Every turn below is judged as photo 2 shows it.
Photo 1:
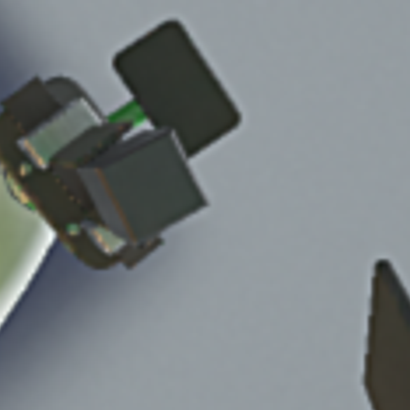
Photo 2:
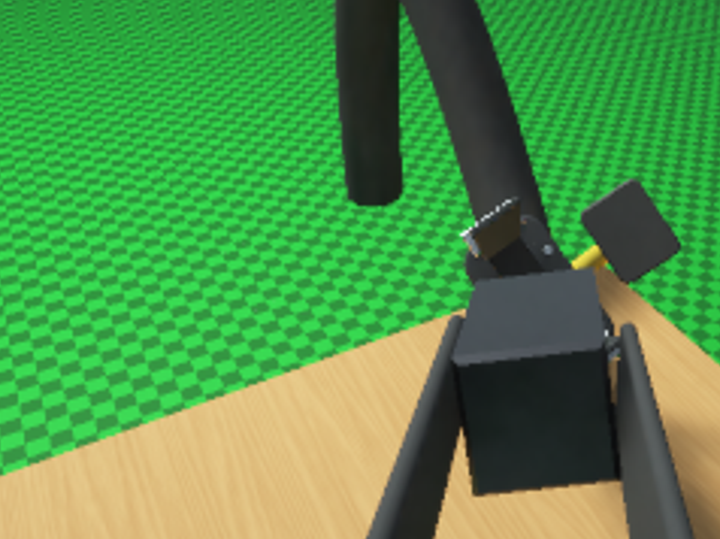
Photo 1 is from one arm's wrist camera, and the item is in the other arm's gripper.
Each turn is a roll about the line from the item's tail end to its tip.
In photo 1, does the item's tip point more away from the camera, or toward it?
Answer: Toward

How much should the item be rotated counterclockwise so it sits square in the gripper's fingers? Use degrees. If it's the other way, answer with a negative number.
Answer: -10

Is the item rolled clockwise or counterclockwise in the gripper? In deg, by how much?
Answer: Counterclockwise, 10°
